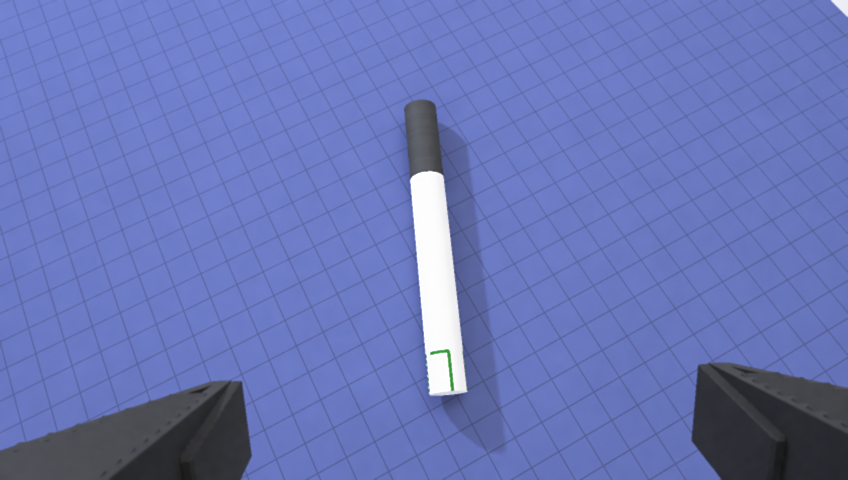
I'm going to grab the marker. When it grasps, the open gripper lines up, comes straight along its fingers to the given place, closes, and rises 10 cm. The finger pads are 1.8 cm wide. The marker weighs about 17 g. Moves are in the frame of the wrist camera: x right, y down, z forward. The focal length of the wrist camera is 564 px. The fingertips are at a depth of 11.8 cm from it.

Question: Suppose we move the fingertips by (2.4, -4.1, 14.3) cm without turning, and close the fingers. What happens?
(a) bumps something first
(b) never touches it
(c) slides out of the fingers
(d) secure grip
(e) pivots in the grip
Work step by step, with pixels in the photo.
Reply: Open fingertips: (395, 231) and (596, 223)
Their height above the table: 0.9 cm
Way in: clear.
The fingers overlap it by 1.5 cm from their tips.
Width at the pads: 1.5 cm
Once gripped, the pads press on it head-on.
Weight: about 17 g
Center of mass: (432, 236)
The pads can hold that.
Answer: d
